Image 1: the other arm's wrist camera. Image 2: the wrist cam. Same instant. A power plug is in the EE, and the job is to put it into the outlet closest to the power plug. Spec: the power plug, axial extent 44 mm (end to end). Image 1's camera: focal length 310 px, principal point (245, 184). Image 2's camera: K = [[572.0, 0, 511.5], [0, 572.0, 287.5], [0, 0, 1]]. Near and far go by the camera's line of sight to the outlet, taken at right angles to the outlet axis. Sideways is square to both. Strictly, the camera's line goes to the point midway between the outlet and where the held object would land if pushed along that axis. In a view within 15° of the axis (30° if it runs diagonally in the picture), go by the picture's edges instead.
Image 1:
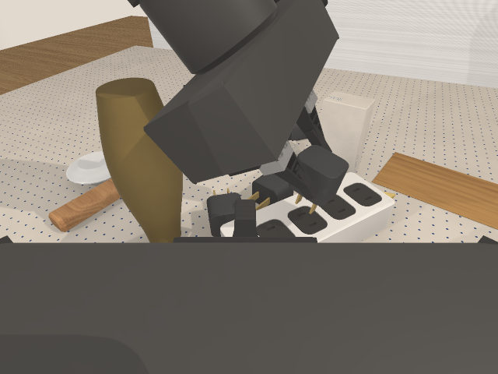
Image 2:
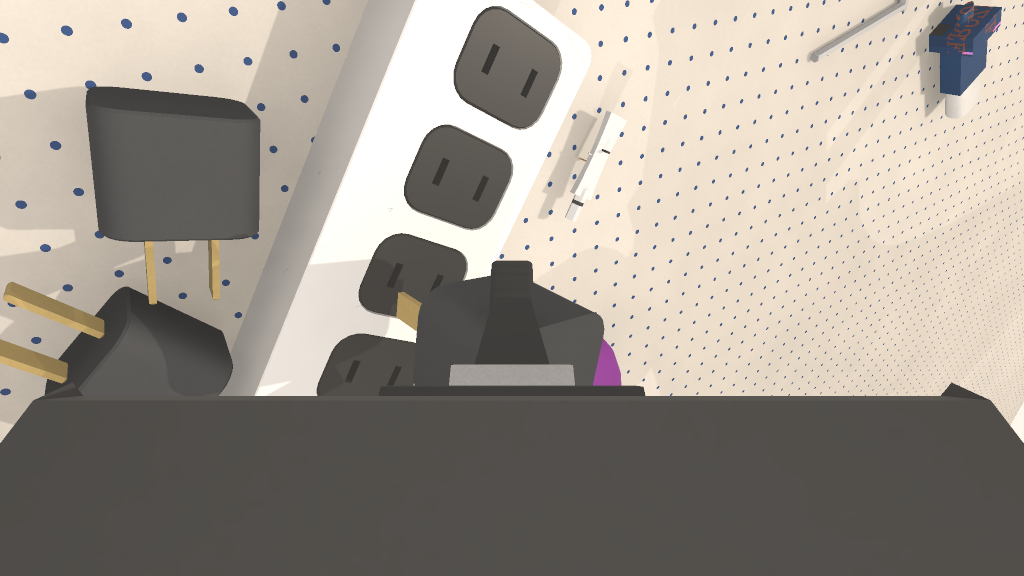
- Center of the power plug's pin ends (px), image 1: (304, 206)
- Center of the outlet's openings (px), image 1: (307, 219)
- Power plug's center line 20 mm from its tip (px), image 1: (312, 187)
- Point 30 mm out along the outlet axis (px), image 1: (311, 188)
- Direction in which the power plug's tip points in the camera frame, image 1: [-0.14, 0.73, 0.67]
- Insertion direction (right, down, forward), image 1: [0.02, 0.79, 0.62]
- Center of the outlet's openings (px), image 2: (415, 281)
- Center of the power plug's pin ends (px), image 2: (421, 299)
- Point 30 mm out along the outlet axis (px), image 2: (470, 337)
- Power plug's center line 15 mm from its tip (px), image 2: (459, 323)
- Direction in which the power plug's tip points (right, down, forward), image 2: [-0.67, -0.35, 0.65]
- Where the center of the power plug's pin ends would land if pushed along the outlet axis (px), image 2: (404, 281)
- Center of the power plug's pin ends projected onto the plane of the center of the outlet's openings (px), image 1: (303, 217)
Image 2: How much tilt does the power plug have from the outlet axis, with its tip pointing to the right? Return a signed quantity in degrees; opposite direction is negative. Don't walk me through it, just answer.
-9.5
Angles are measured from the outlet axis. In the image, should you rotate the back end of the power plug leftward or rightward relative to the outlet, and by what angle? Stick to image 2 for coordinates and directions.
Leftward, 9.5°
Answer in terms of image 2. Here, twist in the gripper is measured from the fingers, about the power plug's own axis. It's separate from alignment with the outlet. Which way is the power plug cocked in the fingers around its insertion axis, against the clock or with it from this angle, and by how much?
With the clock, 20.0°
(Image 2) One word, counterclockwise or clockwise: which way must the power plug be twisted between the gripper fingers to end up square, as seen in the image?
counterclockwise
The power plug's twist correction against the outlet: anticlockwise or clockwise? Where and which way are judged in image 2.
The twist correction is clockwise.
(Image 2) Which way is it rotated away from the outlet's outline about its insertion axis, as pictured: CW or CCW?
CCW
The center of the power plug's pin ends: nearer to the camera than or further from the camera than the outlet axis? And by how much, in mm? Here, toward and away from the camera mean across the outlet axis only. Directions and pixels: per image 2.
2.4 mm nearer
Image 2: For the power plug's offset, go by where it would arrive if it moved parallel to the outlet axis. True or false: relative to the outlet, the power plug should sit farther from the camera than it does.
True
